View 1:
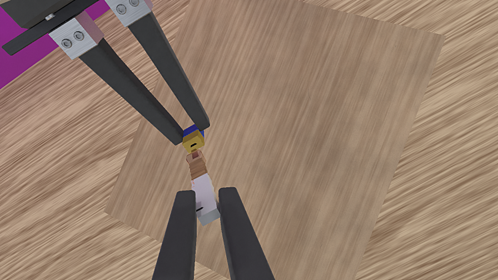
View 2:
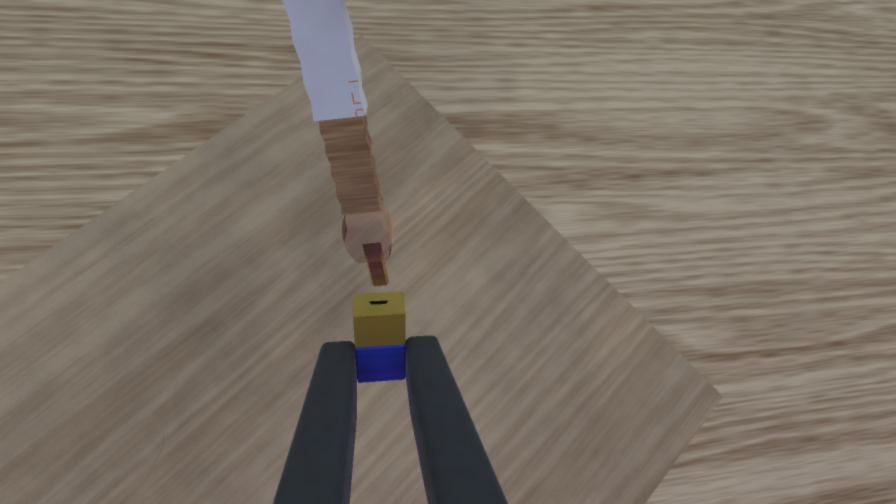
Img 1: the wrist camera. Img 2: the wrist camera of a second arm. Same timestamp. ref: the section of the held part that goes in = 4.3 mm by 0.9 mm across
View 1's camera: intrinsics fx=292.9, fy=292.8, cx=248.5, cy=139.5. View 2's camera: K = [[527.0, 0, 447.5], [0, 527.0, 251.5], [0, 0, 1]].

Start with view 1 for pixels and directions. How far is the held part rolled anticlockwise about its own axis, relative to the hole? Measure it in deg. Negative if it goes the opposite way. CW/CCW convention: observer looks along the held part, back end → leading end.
-6

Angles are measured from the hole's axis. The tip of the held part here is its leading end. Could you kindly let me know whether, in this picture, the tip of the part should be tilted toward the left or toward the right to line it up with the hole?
The tip should be tilted toward the right.

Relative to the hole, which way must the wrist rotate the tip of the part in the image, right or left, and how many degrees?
Right, 6 degrees

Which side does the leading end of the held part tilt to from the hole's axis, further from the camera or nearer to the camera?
Further

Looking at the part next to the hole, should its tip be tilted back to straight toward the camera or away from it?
Its tip should be tilted back toward the camera.

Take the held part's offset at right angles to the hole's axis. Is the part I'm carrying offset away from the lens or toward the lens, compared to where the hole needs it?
It's offset away from the lens.

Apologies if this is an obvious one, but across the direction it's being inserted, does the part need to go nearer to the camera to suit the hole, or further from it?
nearer

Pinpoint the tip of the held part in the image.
[193, 149]

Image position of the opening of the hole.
[193, 144]

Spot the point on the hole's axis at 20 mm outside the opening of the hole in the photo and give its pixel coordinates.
[192, 159]

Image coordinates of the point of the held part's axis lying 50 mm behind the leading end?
[202, 186]

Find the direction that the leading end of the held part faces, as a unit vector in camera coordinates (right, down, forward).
[-0.26, -0.35, 0.90]

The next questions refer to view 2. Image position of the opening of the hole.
[378, 302]

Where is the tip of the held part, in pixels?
[380, 284]

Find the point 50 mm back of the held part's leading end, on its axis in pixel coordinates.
[334, 84]

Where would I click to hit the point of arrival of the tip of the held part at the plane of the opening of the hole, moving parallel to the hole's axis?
[380, 298]

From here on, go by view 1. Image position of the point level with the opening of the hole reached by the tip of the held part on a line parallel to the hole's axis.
[193, 146]

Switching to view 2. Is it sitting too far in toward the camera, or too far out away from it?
Too far out away from it

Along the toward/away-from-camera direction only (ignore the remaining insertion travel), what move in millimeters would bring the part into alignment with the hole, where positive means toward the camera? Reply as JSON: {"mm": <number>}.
{"mm": 1}
